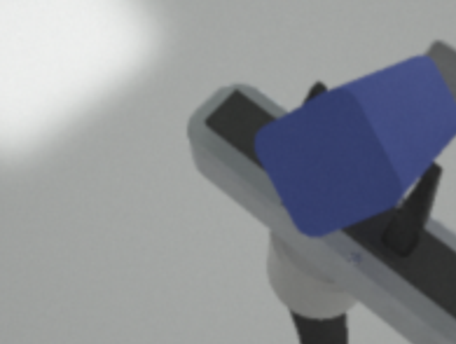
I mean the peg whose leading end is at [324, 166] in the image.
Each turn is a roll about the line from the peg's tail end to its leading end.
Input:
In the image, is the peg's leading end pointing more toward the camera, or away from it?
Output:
toward

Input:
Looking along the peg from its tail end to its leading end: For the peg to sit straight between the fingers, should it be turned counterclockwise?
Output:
no
